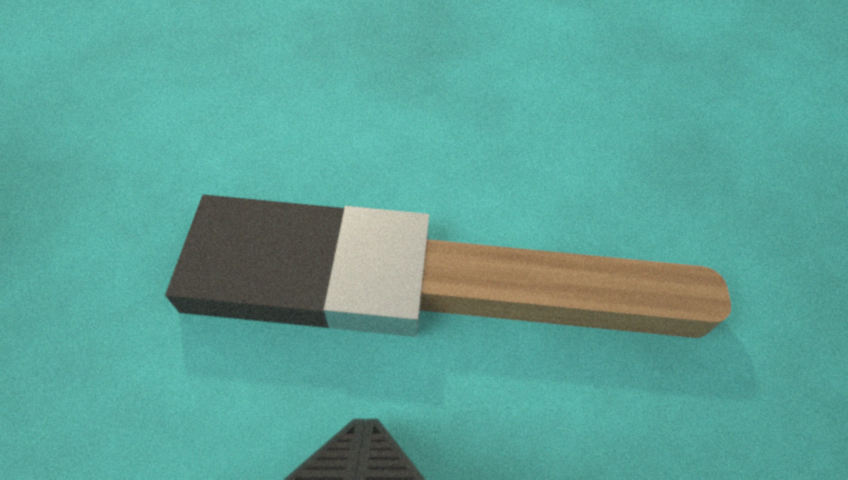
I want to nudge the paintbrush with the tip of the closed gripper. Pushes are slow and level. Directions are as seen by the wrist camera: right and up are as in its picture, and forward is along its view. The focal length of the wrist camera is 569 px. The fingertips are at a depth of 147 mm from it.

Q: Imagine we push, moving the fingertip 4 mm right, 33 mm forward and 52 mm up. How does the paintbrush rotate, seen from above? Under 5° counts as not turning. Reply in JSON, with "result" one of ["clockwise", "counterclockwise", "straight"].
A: {"result": "clockwise"}

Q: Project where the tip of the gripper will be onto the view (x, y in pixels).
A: [390, 236]

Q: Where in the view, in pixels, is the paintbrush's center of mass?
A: [417, 274]

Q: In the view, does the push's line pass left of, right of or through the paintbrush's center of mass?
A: Left of it
